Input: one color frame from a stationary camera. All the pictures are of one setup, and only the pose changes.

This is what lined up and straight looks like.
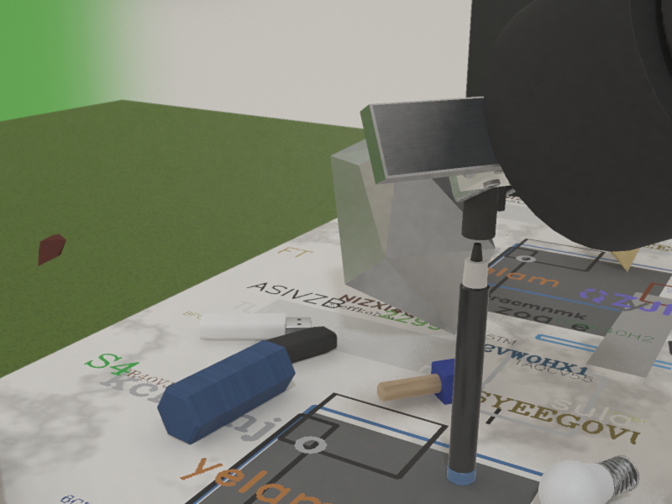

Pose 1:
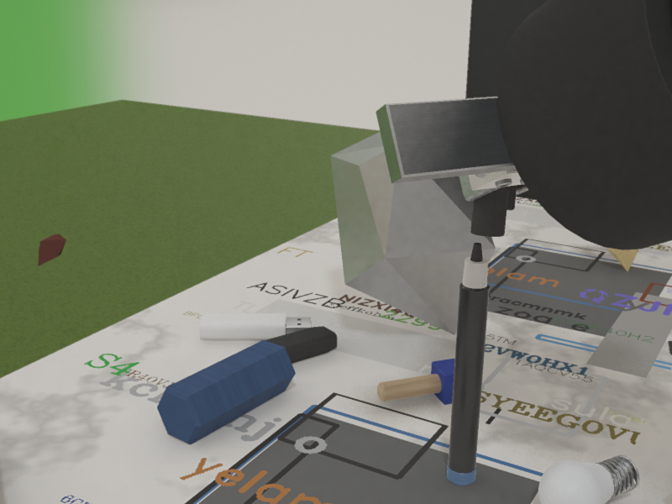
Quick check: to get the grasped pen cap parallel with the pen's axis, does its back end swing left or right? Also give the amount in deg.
left, 1 degree
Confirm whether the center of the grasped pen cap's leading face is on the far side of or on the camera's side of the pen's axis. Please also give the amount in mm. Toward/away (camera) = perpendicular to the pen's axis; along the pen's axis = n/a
far side, 1 mm
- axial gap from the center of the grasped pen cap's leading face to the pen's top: 3 mm

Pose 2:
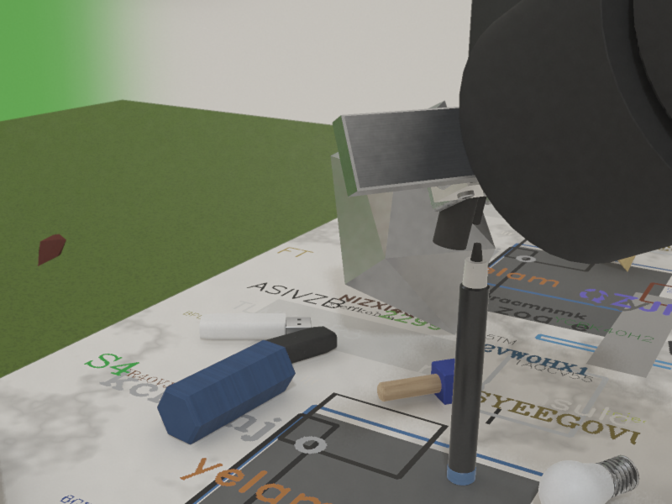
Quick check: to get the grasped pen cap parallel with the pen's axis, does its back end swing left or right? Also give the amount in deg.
left, 10 degrees
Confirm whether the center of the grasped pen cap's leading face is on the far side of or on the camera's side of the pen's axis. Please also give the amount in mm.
camera's side, 7 mm
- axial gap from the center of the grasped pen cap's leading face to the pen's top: 1 mm

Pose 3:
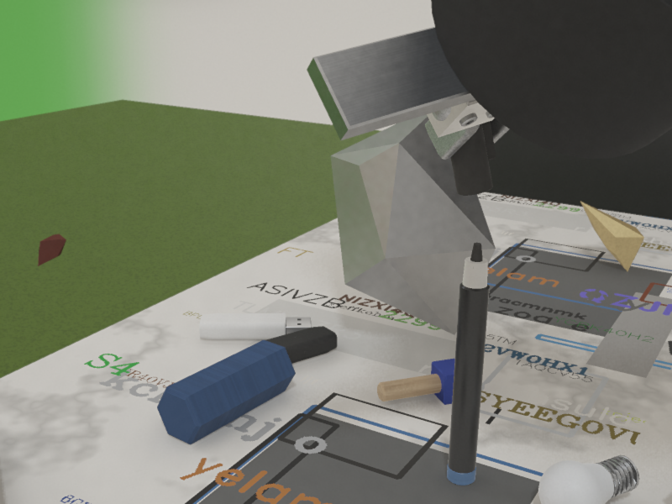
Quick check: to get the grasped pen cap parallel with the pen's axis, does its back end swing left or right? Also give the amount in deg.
right, 14 degrees
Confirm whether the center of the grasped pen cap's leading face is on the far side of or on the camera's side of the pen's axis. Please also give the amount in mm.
camera's side, 12 mm
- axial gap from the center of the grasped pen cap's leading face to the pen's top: 20 mm

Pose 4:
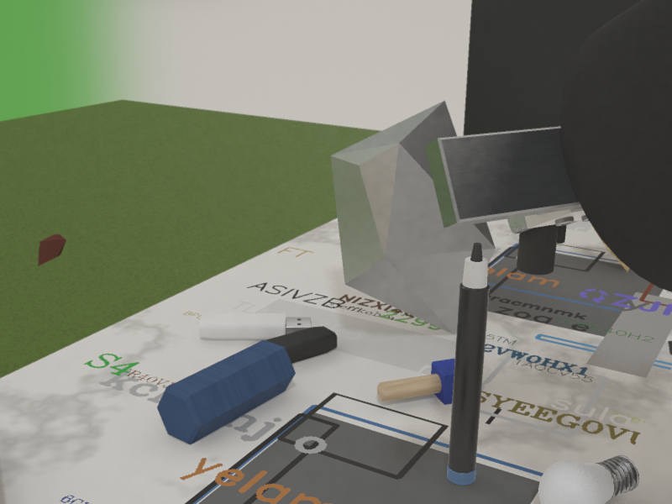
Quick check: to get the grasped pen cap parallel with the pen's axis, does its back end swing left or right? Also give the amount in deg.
0 degrees
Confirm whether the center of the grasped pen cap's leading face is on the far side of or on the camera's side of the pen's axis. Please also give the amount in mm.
camera's side, 20 mm
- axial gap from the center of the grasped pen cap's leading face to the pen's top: 0 mm
